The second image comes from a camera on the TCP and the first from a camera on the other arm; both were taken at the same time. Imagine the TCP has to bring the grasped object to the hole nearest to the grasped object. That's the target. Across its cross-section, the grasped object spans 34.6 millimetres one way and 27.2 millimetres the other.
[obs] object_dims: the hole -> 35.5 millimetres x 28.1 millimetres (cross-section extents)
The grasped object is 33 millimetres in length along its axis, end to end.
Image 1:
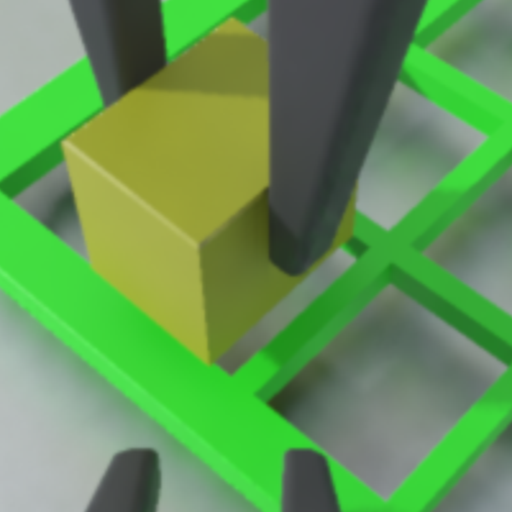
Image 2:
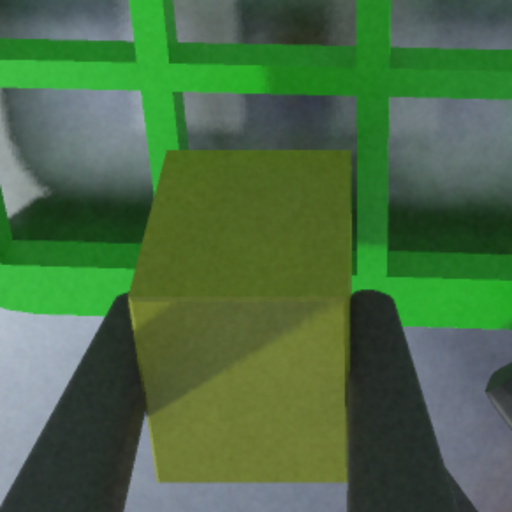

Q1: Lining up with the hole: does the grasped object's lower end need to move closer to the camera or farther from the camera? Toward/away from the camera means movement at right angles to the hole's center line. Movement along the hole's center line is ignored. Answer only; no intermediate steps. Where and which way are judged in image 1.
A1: Farther

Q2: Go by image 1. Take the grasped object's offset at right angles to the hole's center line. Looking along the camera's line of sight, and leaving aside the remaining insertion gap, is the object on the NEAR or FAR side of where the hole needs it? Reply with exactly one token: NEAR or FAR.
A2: NEAR

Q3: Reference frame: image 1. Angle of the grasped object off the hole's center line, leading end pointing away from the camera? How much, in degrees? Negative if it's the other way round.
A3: +2

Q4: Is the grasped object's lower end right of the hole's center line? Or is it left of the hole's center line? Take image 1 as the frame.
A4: Left

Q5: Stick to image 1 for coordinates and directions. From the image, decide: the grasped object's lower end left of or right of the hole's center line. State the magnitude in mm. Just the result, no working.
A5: Left, 3.2 mm
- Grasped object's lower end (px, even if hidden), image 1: (224, 253)
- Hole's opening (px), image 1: (244, 265)
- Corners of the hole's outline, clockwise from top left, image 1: (114, 283), (255, 166), (370, 247), (231, 377)
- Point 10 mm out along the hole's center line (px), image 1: (241, 230)
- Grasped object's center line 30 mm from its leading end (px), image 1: (217, 136)
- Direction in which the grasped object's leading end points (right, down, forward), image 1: [-0.05, 0.55, 0.84]
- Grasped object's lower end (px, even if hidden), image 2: (264, 239)
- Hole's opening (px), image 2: (269, 188)
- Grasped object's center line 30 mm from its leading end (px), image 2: (247, 381)
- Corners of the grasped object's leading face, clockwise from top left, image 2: (171, 150), (347, 150), (349, 319), (190, 319)
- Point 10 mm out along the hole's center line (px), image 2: (261, 227)
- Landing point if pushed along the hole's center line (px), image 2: (270, 209)
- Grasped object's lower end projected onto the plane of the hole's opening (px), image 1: (227, 279)

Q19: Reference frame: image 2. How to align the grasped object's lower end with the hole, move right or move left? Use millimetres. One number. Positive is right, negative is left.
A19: -0.8

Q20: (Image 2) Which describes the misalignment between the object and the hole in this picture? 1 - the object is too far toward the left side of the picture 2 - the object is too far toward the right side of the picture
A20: 2
